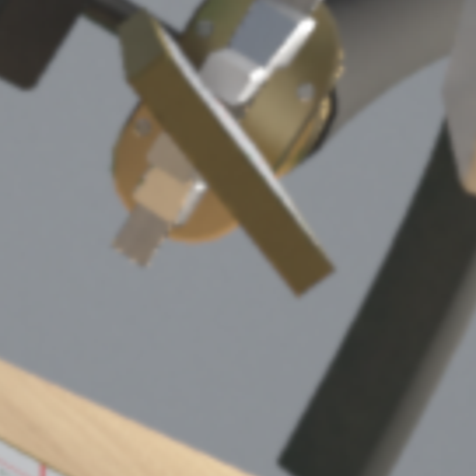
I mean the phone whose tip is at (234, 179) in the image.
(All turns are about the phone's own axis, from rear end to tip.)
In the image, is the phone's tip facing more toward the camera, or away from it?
Toward
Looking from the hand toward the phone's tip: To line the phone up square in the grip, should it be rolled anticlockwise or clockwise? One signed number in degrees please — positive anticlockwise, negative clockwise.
-20
